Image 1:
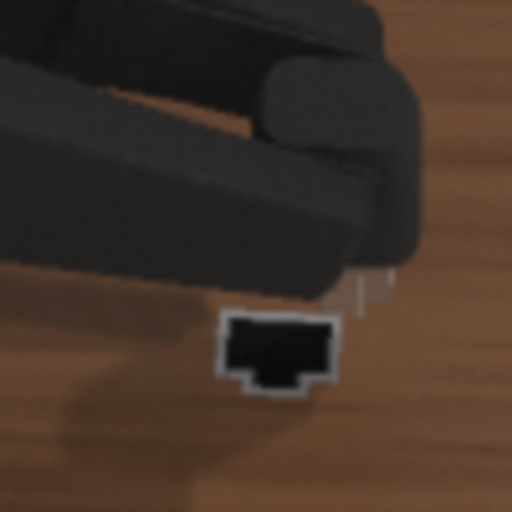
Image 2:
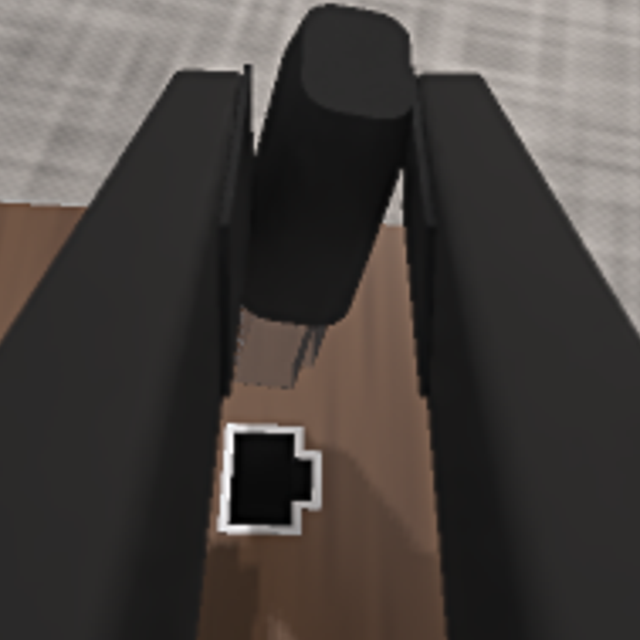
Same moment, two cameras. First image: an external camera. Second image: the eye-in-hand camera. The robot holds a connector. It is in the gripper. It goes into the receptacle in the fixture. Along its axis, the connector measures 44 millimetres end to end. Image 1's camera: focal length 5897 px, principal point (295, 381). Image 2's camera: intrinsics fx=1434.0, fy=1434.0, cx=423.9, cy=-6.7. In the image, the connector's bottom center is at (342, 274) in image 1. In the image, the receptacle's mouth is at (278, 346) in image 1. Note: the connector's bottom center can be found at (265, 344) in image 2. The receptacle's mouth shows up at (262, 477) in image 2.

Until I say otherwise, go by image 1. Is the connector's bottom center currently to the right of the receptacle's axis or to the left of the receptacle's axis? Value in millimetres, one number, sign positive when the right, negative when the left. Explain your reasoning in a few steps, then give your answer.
Bottom at (342, 274), receptacle at (278, 346)
Gap along the axis ≈ 14.7 mm
Pushed straight in, it lands at (342, 342)
Its miss has a component of 64.0 px to the right
Scale that way ≈ 8.58 px/mm
Offset = 64.0 / 8.58 = 7.5 mm
Answer: 7.5
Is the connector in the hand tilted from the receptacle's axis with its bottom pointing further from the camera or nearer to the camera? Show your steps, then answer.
If it were straight, the connector would be seen about 33° from end-on
It's seen about 25° from end-on
Its top leans 33 - 25 = 8° nearer to the camera, so its bottom points further from the camera
Answer: Further
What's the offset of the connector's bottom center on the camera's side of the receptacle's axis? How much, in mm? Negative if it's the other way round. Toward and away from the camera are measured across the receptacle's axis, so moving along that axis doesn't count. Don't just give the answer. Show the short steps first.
Image 1: bottom at (342, 274), receptacle at (278, 346)
Image 2: bottom at (265, 344), receptacle at (262, 477)
Let g be the gap along the axis, d the offset away from image 1's camera, and s the offset to the right in image 1
s ≈ 7.5 mm
In image 1 it looks 8.1 mm out along the axis: 0.53 g + 0.85 d - 0.01 s = 8.1
In image 2 it looks -1.2 mm across the axis (right is positive): -0.99 d - 0.1 s = -1.2
Solving: g = 14.7 mm, d = 0.5 mm
Answer: -0.5
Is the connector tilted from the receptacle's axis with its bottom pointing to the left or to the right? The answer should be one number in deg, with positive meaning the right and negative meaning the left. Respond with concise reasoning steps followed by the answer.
Bottom at (342, 274)
30 mm back along its center line: (337, 160)
If it were straight, that would be at (343, 127)
The difference has a component of 6.3 px to the left
At about 9.09 px/mm, that's 6.3 / 9.09 = 0.7 mm
Its top leans asin(0.7 / 30) = 1° that way, so its bottom points to the right
Answer: 1
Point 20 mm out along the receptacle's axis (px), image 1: (277, 253)
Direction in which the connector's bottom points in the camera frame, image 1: [0.03, 0.40, 0.92]
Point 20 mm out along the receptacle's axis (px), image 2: (273, 369)
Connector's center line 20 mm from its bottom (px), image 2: (303, 228)
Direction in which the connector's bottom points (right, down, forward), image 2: [-0.26, 0.76, 0.59]
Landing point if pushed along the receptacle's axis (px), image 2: (257, 423)
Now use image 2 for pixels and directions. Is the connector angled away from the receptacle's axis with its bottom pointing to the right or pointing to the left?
Left
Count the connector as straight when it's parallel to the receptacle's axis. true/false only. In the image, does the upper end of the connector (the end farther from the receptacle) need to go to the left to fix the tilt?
true
